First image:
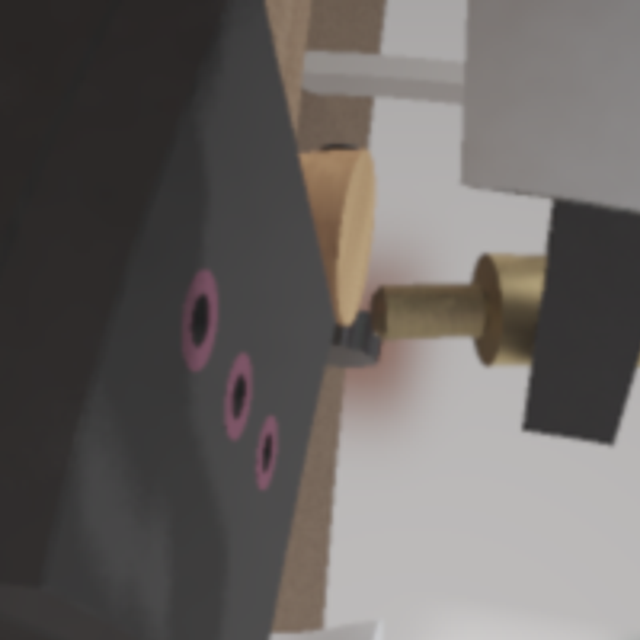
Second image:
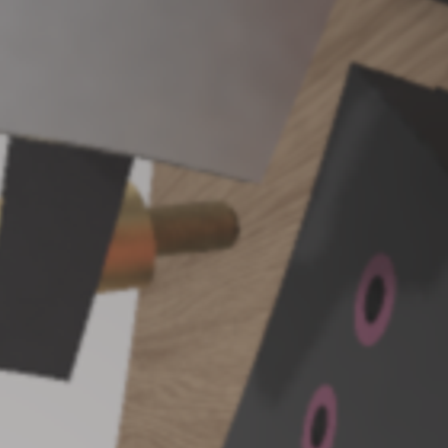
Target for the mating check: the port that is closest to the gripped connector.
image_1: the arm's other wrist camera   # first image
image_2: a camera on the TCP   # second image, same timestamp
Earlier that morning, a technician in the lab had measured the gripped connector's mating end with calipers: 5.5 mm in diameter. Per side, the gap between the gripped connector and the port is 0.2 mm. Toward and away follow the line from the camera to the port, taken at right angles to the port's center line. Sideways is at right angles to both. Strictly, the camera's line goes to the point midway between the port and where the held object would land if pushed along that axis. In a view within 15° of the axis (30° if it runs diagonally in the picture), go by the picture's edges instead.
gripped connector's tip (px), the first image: (373, 313)
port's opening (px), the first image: (200, 320)
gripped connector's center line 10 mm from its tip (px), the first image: (475, 310)
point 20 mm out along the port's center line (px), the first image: (391, 337)
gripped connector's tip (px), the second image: (231, 224)
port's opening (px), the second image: (374, 299)
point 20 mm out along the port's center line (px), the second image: (207, 257)
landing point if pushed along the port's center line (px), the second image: (388, 265)
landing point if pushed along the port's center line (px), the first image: (189, 298)
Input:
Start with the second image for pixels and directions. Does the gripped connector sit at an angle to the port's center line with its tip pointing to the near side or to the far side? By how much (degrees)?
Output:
far side, 11°
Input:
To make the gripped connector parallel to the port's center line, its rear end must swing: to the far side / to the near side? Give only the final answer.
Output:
far side
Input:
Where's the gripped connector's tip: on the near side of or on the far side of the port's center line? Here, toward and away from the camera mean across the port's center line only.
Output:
near side
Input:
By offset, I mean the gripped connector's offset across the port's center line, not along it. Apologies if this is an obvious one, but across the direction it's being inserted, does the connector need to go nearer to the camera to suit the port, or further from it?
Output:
further
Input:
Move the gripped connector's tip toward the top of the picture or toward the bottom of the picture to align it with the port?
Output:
down
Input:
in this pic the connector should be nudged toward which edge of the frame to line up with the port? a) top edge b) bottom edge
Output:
b
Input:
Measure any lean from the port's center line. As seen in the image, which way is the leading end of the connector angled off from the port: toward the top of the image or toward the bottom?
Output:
top
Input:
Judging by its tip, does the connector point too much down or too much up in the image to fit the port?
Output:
up
